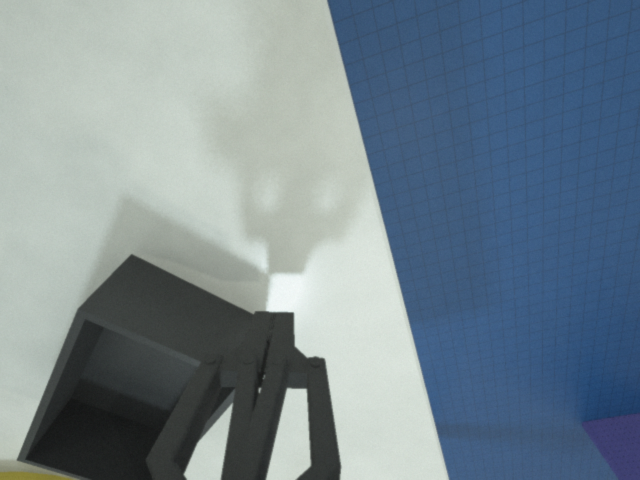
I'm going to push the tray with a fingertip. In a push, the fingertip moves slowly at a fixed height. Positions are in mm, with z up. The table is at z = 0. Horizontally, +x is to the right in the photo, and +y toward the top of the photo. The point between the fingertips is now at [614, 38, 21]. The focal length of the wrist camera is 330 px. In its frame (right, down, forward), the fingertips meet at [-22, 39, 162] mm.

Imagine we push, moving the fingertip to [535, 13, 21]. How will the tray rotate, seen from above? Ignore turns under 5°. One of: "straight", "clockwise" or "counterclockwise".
counterclockwise

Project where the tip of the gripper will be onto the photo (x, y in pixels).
[129, 352]

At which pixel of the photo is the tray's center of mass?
[145, 381]

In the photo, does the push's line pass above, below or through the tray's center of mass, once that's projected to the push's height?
Above it

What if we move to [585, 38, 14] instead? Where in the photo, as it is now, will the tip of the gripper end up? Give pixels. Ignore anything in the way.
[219, 308]

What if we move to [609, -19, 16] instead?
[274, 385]
